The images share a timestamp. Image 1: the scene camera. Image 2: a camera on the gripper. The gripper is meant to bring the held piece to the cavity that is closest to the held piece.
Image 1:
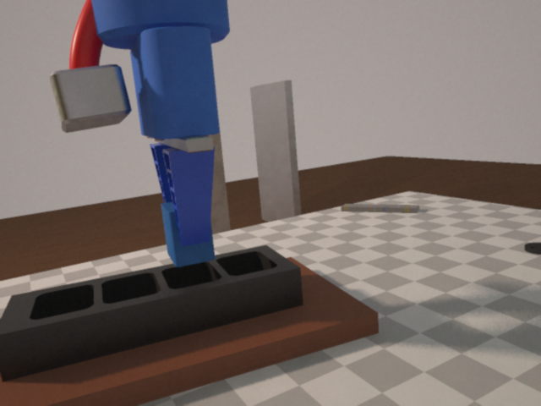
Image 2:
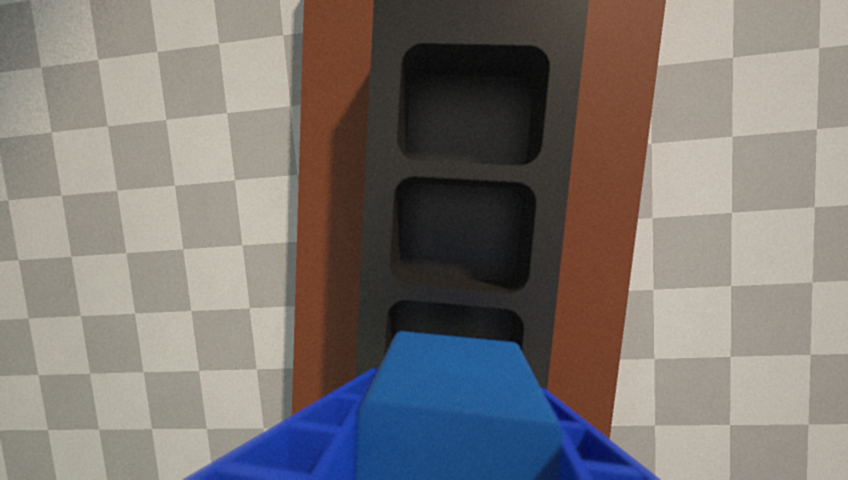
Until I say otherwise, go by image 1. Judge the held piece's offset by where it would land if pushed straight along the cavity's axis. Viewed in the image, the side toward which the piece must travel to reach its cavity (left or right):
Left
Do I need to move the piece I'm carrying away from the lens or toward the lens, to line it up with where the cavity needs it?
I need to move it toward the lens.
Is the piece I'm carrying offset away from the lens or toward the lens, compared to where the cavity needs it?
It's offset away from the lens.
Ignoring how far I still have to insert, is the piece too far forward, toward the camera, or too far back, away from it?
It's too far back.
